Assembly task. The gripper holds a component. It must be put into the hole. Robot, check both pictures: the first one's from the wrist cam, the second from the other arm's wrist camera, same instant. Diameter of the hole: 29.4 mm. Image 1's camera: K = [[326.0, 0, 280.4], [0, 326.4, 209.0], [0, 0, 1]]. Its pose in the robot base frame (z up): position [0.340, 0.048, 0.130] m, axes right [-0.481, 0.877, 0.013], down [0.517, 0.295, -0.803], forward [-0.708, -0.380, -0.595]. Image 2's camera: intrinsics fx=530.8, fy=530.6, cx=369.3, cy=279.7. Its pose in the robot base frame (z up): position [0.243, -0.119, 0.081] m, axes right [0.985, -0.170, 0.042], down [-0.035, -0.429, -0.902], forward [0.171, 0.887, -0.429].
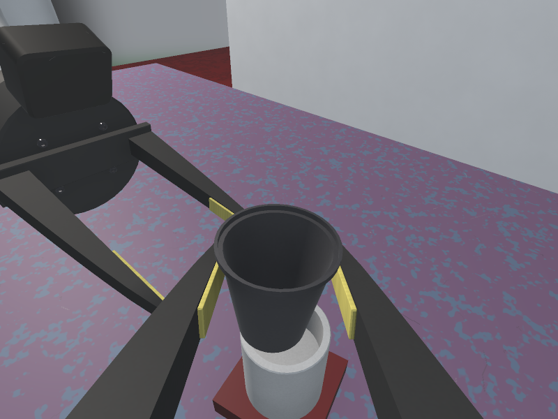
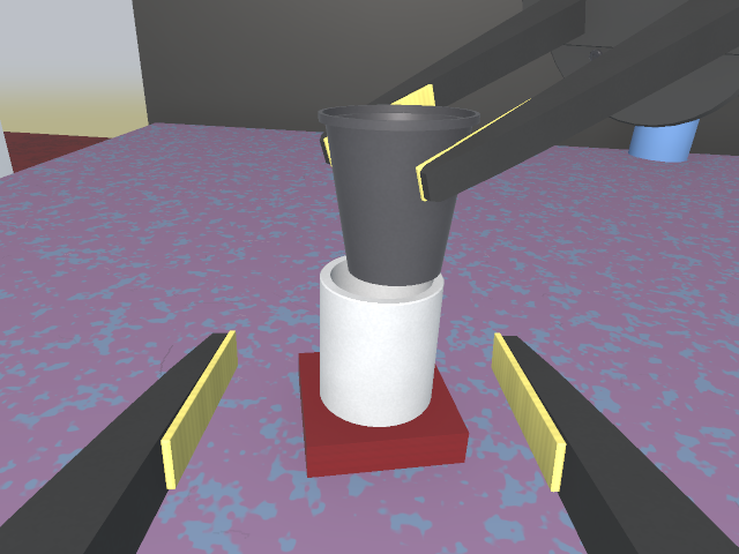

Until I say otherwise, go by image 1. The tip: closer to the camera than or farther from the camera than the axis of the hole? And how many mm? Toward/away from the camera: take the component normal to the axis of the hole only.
0 mm

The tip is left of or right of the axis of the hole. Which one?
left

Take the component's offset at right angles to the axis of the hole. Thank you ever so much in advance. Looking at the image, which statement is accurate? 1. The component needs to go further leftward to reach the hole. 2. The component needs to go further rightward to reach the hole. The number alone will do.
2

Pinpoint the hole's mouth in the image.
[285, 328]

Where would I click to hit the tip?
[272, 321]

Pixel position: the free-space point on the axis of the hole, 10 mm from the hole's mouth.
[286, 312]

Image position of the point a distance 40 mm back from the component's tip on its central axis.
[278, 243]

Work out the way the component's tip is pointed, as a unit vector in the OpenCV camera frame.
[-0.07, 0.80, 0.59]

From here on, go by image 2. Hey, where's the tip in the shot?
[394, 267]

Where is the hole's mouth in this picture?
[381, 275]

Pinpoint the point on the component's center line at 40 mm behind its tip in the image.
[398, 116]

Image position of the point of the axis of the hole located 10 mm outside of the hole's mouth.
[383, 242]

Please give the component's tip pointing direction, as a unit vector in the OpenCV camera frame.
[-0.01, 0.92, 0.39]

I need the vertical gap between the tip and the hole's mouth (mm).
4 mm

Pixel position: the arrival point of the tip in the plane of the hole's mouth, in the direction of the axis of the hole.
[393, 281]

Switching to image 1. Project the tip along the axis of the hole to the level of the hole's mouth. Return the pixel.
[272, 328]

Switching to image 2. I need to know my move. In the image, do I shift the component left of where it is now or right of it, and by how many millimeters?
Left of it, 3 mm

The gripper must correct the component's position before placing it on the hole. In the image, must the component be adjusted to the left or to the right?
To the left
